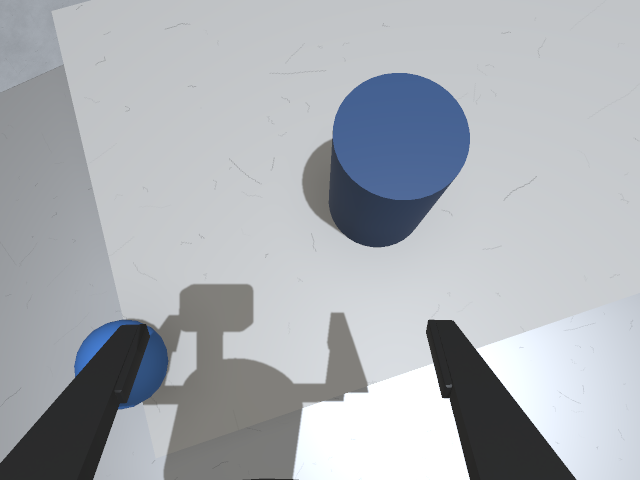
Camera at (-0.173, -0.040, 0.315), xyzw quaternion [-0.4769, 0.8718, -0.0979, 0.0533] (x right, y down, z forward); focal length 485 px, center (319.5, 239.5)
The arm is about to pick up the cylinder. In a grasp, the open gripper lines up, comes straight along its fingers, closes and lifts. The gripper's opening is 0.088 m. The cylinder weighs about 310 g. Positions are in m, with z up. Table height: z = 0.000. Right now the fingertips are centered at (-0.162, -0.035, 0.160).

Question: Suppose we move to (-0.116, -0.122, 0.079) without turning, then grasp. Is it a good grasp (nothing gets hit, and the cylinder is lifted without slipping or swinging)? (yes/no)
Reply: yes
